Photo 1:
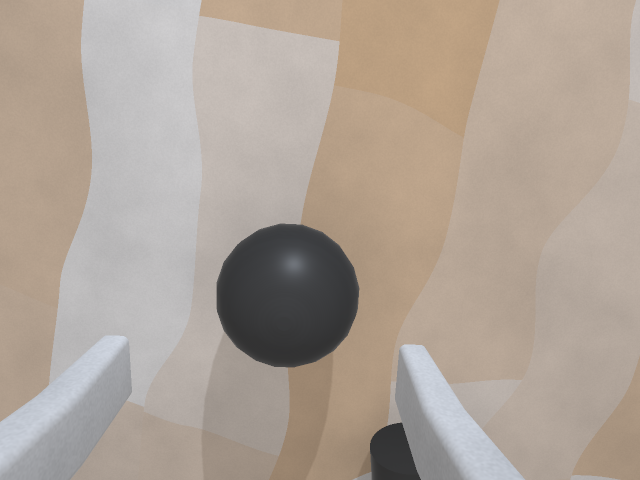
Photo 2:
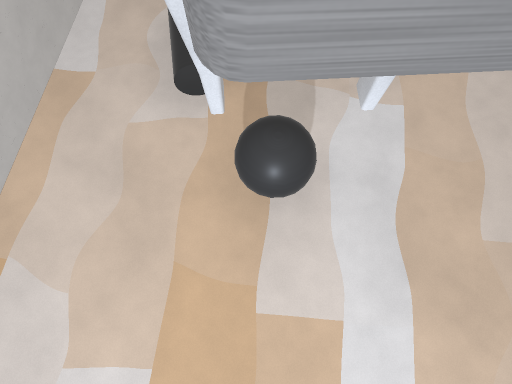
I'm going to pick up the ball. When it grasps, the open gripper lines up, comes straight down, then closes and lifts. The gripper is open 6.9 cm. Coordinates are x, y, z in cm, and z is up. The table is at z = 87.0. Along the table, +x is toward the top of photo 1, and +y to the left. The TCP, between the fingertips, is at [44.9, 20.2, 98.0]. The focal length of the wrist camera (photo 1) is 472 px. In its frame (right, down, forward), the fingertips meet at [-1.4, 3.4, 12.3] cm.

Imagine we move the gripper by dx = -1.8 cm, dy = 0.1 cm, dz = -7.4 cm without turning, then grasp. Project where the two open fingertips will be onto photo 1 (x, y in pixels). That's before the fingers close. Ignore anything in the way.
[197, 316] and [362, 321]

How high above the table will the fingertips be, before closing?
3.7 cm

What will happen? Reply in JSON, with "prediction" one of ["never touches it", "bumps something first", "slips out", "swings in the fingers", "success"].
{"prediction": "success"}
